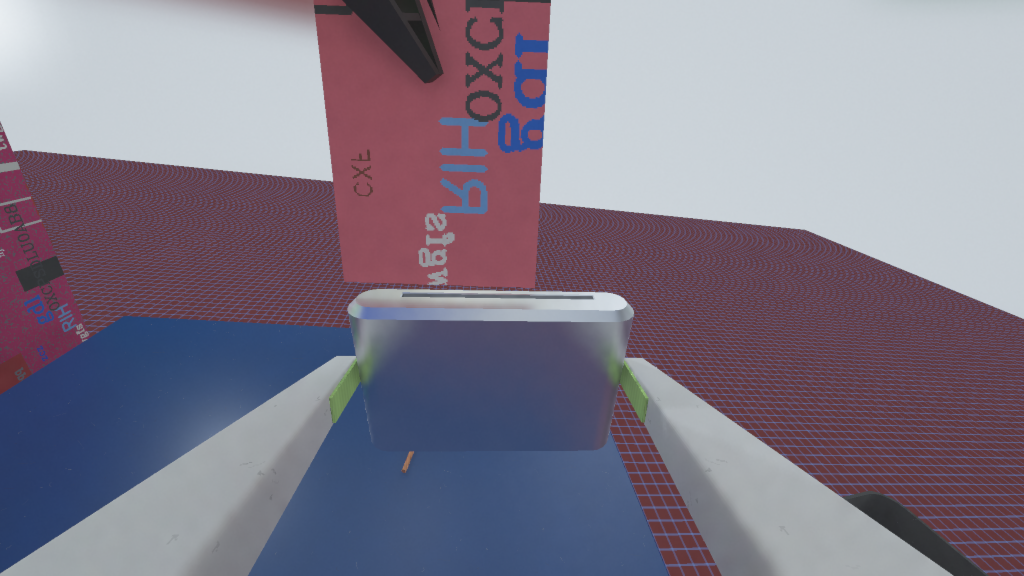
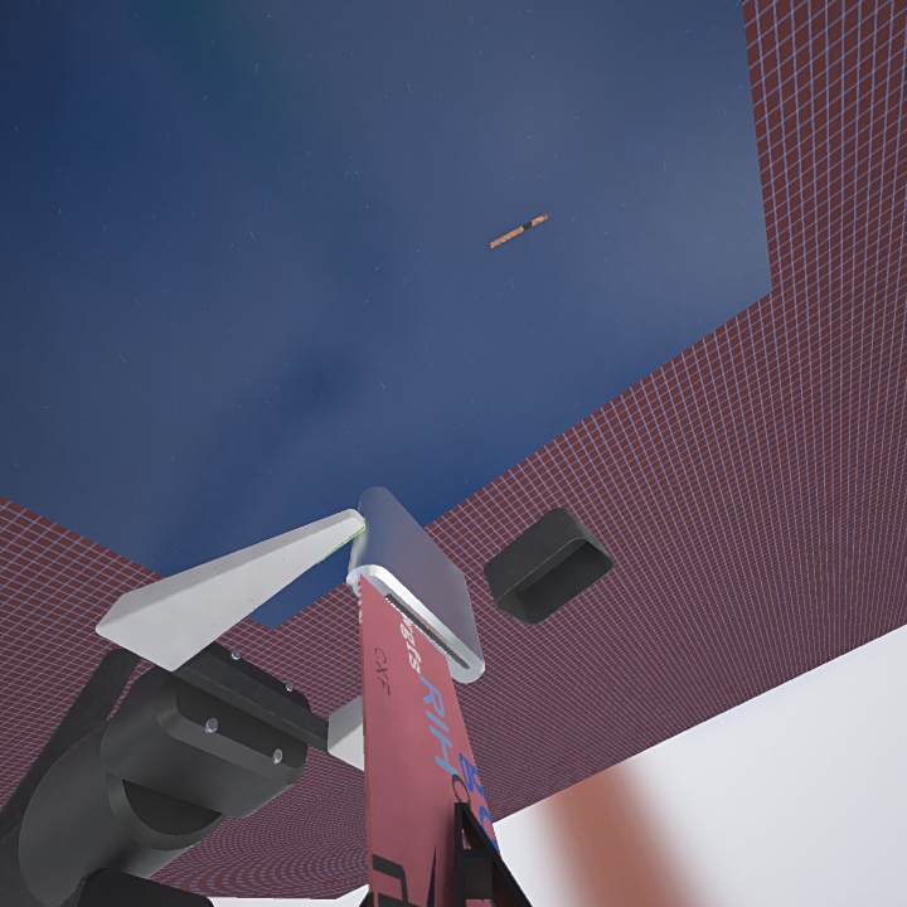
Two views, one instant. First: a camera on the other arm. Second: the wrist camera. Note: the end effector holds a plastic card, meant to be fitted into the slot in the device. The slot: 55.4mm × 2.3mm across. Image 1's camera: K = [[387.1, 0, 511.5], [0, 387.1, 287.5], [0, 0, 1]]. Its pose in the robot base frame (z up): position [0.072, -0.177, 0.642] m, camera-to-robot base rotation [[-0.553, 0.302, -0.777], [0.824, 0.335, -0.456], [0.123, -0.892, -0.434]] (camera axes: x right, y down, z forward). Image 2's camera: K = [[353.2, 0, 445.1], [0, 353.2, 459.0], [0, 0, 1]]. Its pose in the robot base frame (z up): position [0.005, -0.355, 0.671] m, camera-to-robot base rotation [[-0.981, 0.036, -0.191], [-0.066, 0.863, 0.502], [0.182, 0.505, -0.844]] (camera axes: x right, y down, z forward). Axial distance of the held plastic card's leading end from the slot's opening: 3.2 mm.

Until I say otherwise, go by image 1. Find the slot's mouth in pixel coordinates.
x=498, y=295
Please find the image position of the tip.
x=439, y=284
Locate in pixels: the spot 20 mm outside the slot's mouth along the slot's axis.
x=500, y=229
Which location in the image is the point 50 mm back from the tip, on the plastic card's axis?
x=434, y=89
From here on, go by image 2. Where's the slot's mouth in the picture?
x=431, y=635
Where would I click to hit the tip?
x=405, y=619
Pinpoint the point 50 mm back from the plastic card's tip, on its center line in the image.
x=438, y=793
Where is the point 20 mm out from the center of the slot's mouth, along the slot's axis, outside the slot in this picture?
x=436, y=689
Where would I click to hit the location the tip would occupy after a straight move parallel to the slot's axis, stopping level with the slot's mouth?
x=405, y=611
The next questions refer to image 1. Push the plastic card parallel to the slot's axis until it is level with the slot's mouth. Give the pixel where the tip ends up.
x=440, y=294
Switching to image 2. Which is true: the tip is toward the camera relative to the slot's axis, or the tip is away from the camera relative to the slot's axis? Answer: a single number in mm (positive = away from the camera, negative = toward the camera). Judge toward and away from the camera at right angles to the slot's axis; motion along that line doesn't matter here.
-14.4
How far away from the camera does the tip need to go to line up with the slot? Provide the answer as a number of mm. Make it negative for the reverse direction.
14.4
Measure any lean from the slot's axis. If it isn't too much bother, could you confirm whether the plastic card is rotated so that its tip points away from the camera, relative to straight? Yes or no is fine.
Yes
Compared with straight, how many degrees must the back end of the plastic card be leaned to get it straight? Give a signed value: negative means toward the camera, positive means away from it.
+4.3°
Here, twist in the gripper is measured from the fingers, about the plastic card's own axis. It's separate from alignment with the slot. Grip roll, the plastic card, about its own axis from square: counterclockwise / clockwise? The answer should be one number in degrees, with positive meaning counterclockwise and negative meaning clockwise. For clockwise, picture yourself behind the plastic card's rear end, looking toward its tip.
31.0
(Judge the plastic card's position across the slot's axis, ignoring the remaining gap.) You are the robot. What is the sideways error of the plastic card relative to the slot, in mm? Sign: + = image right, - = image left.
-8.8 mm
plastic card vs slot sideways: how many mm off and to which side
8.8 mm, left
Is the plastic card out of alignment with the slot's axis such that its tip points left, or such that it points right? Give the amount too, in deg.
left, 7.2 degrees
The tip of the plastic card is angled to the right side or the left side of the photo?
It is angled to the left side.
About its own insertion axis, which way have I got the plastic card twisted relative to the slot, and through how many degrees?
Clockwise, through 2.5 degrees.
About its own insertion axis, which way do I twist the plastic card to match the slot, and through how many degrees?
Counterclockwise, through 2.5 degrees.
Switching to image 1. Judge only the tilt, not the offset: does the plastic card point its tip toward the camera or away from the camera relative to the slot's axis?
toward
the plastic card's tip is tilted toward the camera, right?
yes
